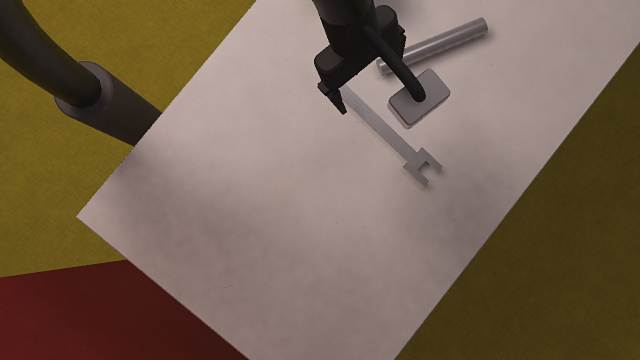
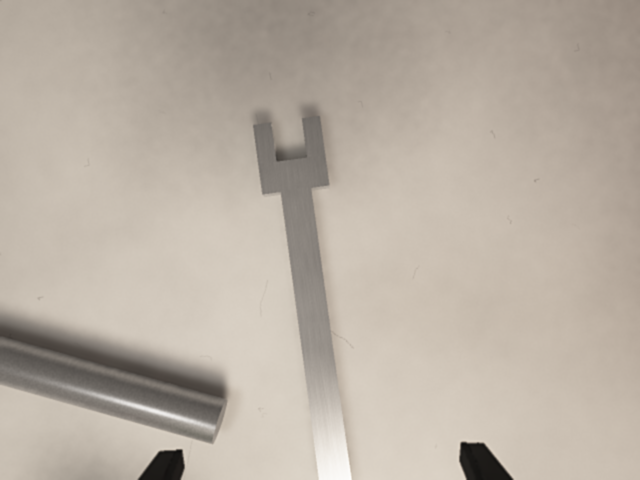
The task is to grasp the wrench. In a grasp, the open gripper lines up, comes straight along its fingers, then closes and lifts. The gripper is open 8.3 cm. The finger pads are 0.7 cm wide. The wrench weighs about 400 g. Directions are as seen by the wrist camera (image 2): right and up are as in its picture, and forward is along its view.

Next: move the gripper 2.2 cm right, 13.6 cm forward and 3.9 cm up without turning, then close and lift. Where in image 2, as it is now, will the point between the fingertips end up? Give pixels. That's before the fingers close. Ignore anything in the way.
[356, 282]

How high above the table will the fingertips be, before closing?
0.8 cm

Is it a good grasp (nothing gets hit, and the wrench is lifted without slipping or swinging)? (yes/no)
yes
